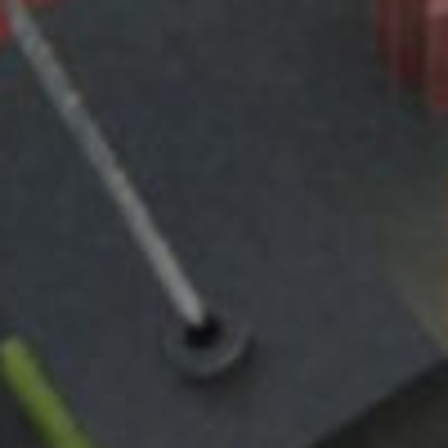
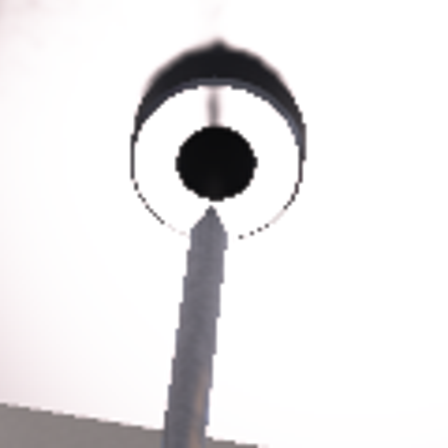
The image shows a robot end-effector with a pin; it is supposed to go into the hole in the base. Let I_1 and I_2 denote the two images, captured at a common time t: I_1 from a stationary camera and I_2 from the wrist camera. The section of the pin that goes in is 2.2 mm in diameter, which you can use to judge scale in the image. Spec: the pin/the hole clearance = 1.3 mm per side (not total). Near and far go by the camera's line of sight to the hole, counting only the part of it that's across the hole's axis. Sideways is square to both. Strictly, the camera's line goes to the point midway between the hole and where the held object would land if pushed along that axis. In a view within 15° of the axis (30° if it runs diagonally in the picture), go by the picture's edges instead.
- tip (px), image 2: (212, 206)
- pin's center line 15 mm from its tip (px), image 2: (194, 351)
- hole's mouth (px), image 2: (216, 163)
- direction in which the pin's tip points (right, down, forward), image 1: [0.24, 0.63, 0.74]
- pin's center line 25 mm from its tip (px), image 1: (115, 183)
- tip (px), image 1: (200, 325)
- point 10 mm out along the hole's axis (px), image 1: (170, 278)

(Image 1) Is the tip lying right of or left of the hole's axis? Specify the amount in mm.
0.2 mm right
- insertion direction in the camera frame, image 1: [0.24, 0.64, 0.74]
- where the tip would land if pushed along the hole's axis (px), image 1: (209, 339)
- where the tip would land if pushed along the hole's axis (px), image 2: (215, 183)
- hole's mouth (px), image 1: (202, 333)

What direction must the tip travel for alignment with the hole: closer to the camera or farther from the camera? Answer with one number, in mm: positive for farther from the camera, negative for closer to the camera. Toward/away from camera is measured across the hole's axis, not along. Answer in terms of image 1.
1.3

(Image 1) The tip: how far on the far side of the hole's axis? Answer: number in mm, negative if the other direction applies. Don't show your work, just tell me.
-1.3
